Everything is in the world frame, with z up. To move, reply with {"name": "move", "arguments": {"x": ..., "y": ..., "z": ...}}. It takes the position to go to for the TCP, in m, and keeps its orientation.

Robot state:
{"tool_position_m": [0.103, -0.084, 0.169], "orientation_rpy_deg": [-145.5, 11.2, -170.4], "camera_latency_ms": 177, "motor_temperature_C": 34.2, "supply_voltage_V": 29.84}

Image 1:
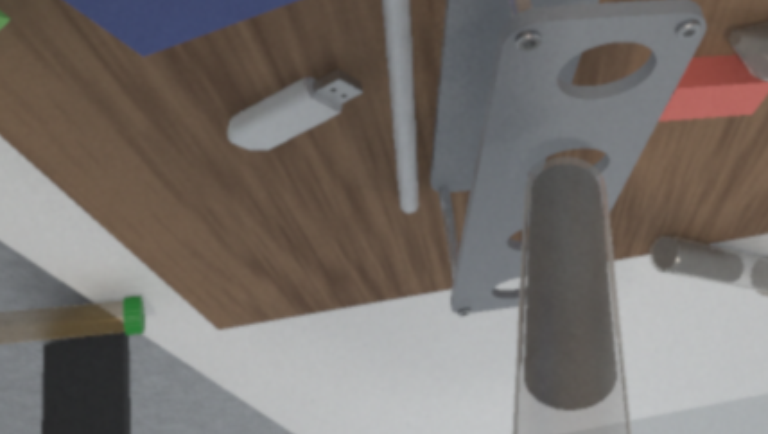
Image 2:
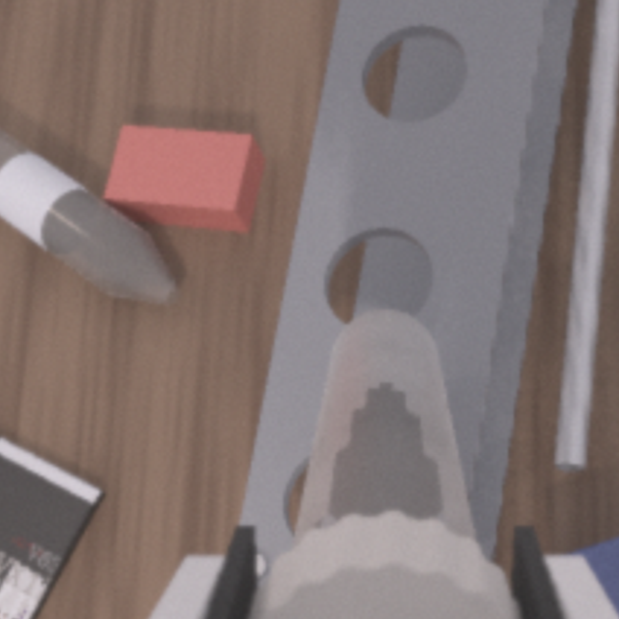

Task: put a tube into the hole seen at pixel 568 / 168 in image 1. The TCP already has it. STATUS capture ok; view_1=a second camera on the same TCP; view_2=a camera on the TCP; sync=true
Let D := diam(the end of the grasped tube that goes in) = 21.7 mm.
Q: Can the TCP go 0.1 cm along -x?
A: {"name": "move", "arguments": {"x": 0.102, "y": -0.084, "z": 0.169}}
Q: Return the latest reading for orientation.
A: [-145.5, 11.2, -170.4]
